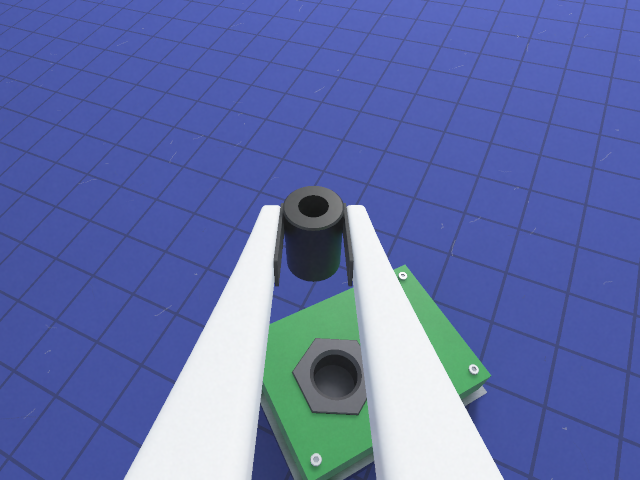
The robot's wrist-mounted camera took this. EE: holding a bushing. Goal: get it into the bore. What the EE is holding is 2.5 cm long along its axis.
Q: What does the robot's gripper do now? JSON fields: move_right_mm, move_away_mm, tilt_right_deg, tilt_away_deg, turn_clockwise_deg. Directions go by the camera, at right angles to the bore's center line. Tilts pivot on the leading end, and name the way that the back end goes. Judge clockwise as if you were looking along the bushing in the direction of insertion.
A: {"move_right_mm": 13.9, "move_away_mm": -14.4, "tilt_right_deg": 3, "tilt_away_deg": -1, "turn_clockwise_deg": 0}
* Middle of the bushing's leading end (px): [313, 259]
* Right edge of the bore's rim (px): [357, 377]
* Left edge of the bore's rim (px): [313, 370]
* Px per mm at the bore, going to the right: 2.4
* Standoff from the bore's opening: 58 mm
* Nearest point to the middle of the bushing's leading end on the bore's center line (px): [351, 303]
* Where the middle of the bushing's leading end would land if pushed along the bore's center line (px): [307, 337]
